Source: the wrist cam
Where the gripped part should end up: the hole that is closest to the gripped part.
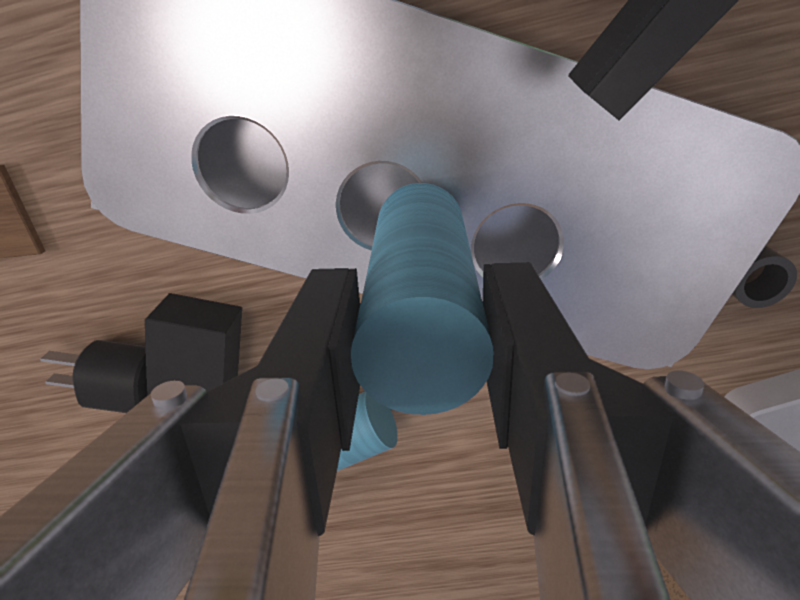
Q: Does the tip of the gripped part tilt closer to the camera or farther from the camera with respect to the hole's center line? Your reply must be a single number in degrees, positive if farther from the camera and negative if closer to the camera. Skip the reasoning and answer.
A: 0
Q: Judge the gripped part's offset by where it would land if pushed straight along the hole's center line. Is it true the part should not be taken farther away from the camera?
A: Yes
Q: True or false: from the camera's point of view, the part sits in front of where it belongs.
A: False
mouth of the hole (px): (382, 208)
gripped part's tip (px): (420, 224)
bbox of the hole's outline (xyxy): [339, 164, 426, 248]
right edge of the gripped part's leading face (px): (462, 228)
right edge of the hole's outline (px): (426, 212)
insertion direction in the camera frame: [0.03, -0.47, 0.88]
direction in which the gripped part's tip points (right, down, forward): [0.03, -0.47, 0.88]
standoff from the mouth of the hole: 3 mm
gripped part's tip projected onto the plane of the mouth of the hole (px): (420, 222)
